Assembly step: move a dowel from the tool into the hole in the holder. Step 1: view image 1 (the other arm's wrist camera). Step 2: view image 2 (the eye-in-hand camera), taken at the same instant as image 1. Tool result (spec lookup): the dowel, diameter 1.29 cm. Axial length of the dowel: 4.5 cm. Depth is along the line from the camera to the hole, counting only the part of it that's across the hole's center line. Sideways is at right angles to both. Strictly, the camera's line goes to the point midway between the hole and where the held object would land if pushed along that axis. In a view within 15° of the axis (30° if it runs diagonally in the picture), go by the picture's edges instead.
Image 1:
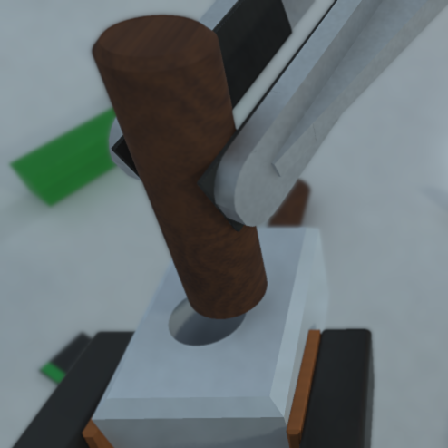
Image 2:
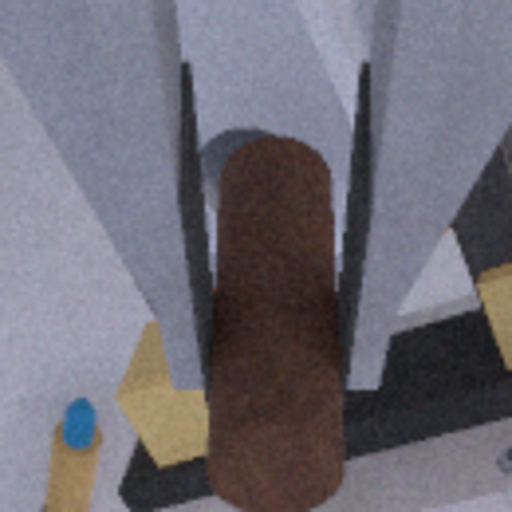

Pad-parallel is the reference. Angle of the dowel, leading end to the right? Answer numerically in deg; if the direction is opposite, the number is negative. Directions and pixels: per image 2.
0
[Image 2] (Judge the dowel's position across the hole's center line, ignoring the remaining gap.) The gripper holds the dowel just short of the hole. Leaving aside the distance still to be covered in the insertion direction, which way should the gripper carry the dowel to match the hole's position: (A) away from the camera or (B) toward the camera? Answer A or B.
A
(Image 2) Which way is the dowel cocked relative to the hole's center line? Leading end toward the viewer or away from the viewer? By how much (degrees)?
1° toward
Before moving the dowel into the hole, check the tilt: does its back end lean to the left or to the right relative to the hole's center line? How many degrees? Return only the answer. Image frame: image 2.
5° right
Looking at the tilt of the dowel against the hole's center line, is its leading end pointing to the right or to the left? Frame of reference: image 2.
left
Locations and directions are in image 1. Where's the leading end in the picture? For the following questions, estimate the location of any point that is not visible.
(229, 291)
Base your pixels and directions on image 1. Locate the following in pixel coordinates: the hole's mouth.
(208, 314)
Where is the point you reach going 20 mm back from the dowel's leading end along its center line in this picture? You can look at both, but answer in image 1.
(203, 203)
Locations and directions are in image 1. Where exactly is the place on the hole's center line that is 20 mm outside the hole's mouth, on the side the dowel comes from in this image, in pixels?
(173, 227)
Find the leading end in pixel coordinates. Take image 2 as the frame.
(275, 180)
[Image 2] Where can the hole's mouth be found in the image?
(249, 178)
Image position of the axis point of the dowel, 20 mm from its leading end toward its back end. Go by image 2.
(275, 300)
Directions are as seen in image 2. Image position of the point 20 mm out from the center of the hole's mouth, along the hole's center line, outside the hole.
(230, 287)
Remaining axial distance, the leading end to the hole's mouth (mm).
4.6 mm
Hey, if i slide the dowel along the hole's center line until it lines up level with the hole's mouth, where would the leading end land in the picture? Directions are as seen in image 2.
(279, 156)
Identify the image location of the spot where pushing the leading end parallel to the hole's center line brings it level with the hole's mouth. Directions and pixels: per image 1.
(235, 309)
